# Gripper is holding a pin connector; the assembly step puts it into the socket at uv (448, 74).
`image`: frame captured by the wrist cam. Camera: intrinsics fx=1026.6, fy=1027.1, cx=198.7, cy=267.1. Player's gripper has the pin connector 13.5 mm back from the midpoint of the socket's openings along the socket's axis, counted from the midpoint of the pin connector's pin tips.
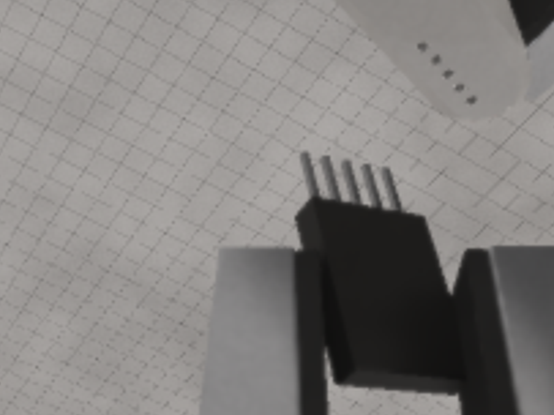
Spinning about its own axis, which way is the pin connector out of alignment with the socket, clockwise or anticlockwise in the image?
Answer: It's out anticlockwise.
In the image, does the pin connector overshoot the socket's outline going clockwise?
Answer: No.
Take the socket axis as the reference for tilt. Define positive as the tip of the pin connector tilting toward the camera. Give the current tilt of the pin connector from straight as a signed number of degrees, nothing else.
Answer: 12
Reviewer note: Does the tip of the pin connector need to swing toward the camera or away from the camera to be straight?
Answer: The tip needs to swing 12° away from the camera.
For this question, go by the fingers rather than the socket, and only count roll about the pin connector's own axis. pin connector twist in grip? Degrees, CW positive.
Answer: +26°
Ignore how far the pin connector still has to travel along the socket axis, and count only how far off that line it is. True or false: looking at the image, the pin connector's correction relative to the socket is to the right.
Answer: True
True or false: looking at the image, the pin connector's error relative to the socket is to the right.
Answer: False
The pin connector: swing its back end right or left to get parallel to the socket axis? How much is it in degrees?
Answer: Left, 5°
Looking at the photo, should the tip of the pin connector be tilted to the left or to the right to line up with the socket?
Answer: To the right.
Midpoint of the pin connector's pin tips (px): [345, 161]
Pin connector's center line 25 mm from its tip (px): [403, 369]
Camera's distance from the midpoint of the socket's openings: 12.3 cm
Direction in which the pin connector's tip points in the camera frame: [-0.14, -0.83, 0.55]
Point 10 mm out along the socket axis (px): [462, 130]
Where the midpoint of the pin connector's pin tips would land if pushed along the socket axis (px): [334, 85]
